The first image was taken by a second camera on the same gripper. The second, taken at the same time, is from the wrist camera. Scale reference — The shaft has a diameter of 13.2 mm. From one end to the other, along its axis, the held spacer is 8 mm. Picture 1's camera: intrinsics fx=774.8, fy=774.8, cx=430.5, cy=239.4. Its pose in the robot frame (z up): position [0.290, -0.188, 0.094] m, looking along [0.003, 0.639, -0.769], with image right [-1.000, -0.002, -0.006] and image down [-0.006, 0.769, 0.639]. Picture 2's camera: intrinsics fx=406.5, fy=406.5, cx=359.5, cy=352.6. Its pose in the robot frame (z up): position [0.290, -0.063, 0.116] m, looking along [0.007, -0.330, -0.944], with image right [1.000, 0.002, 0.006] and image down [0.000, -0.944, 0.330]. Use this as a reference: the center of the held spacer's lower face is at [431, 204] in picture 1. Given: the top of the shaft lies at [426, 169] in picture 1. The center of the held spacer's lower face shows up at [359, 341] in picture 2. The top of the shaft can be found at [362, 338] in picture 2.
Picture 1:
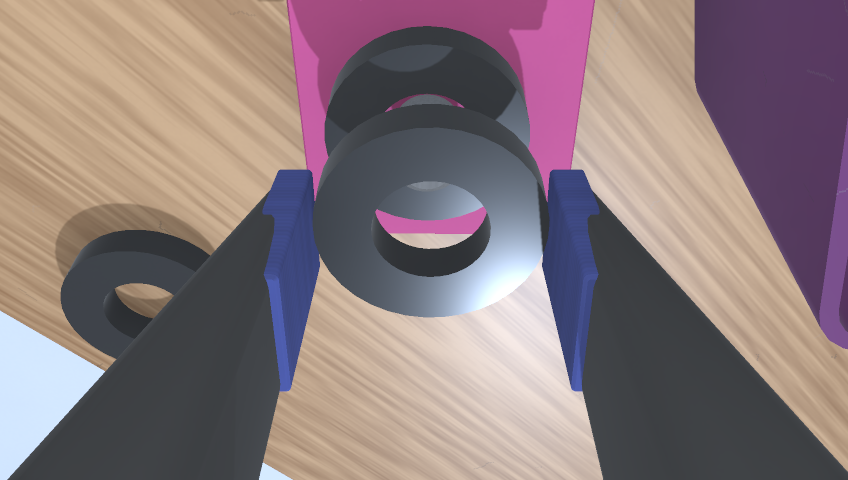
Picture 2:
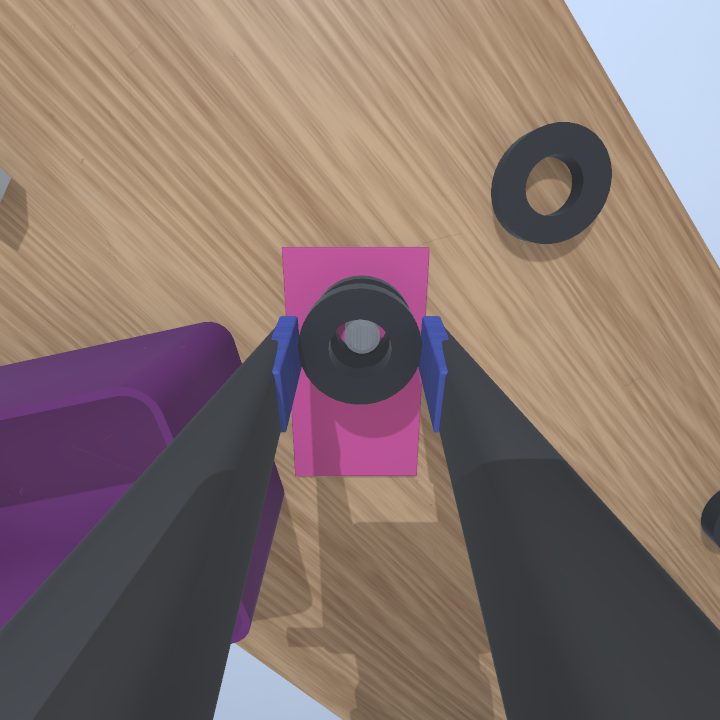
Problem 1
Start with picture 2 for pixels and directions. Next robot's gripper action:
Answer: It's lined up and straight, so slide it straight on.
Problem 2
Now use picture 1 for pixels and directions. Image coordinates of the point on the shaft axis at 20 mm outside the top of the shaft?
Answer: [425, 237]
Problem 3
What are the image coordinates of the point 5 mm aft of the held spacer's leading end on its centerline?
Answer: [431, 220]
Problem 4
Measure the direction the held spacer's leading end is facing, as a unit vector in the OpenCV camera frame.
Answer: [0.00, -0.61, 0.79]
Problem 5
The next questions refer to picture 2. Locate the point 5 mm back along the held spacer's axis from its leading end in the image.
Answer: [359, 346]
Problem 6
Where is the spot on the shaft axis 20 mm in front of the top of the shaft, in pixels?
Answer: [362, 356]
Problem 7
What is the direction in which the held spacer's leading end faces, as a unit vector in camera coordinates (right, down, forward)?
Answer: [0.00, -0.36, 0.93]
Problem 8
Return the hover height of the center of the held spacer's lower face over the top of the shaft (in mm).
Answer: 9 mm
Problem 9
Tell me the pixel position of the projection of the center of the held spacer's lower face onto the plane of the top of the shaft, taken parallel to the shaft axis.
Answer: [359, 334]
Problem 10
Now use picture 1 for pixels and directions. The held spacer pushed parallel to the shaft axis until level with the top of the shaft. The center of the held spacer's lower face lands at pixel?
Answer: [431, 175]
